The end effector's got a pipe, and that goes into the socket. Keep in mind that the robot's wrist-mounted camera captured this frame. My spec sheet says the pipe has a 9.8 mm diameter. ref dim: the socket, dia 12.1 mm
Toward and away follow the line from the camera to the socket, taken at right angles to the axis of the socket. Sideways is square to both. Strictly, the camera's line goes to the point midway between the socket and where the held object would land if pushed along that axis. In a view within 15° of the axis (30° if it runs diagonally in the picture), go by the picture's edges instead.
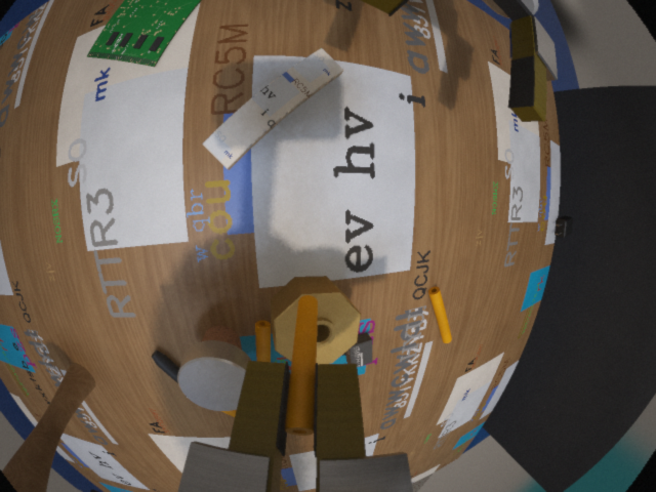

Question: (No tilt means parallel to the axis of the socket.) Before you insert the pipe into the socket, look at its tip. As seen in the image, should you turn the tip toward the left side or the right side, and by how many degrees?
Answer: The left side, 19 degrees
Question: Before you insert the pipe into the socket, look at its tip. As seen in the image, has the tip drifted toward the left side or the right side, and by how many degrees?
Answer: The right side, 19 degrees
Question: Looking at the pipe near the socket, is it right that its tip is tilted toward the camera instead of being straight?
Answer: Yes
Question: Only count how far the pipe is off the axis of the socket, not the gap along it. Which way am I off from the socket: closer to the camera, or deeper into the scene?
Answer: Closer to the camera.
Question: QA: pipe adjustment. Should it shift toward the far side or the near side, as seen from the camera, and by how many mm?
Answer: Far side, 23.5 mm
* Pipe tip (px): (308, 302)
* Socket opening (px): (319, 334)
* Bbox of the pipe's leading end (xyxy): [298, 295, 317, 309]
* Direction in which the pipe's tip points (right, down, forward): [0.01, -0.48, 0.88]
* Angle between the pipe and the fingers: 0°
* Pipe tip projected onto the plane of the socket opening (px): (307, 300)
